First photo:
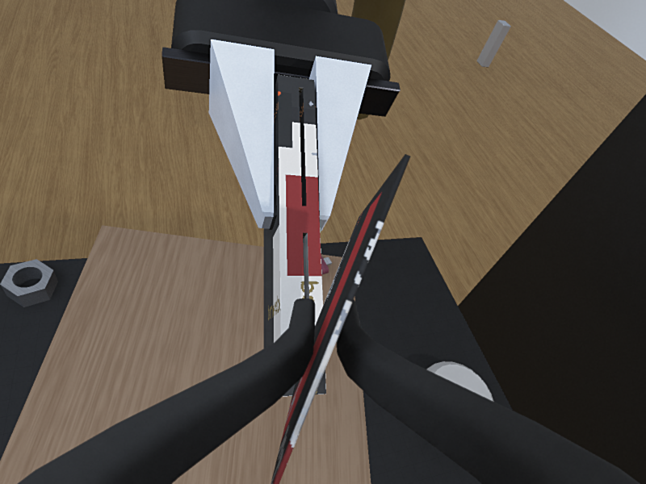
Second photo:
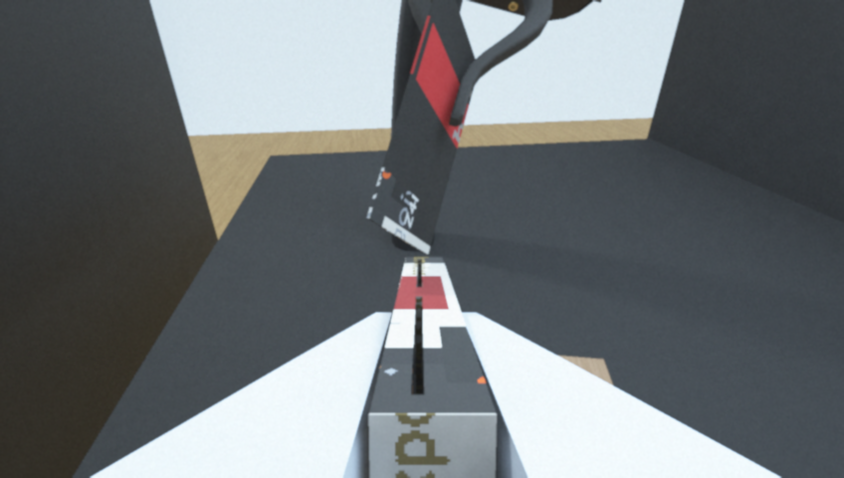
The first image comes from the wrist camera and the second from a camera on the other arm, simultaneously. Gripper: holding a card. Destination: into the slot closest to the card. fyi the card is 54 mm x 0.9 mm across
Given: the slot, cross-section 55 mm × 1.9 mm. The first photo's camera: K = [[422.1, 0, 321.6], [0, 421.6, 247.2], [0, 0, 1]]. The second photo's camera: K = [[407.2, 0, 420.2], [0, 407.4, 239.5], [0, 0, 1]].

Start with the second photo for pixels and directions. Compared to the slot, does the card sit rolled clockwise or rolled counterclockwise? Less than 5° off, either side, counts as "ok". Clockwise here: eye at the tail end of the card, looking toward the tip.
clockwise

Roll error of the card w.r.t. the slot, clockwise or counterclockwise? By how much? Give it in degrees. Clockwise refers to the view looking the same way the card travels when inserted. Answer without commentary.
clockwise, 22°

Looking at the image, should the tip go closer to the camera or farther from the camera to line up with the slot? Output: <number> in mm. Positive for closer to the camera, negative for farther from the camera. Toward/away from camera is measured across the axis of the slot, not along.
-3

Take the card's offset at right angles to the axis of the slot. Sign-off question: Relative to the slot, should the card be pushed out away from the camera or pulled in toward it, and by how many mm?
Out away from the camera, 3 mm

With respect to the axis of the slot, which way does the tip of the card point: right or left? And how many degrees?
left, 16°

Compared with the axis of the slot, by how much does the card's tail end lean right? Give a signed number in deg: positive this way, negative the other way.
+16

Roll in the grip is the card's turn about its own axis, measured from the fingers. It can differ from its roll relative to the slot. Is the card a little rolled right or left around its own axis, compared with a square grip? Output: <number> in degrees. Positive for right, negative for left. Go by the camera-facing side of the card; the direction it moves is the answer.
-22

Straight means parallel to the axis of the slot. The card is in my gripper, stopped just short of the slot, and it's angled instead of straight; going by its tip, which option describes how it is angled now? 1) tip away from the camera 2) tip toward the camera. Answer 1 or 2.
2

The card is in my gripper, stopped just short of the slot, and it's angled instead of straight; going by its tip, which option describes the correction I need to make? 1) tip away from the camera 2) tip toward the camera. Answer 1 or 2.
1
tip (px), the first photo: (331, 288)
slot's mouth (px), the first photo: (307, 303)
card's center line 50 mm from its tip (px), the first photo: (334, 301)
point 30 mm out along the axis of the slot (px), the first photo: (329, 287)
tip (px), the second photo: (402, 239)
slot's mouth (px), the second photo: (419, 270)
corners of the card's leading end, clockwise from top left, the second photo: (368, 219), (371, 220), (426, 254), (424, 253)
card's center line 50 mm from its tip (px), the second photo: (439, 111)
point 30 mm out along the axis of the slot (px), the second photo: (419, 187)
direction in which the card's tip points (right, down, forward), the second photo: [-0.27, 0.95, -0.14]
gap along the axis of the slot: 12 mm
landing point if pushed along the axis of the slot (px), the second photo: (402, 272)
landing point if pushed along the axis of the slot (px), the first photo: (322, 294)

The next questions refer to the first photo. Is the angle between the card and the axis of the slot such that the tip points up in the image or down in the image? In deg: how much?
up, 15°

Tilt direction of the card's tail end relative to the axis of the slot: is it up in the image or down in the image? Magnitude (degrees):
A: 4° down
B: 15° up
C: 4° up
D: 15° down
D
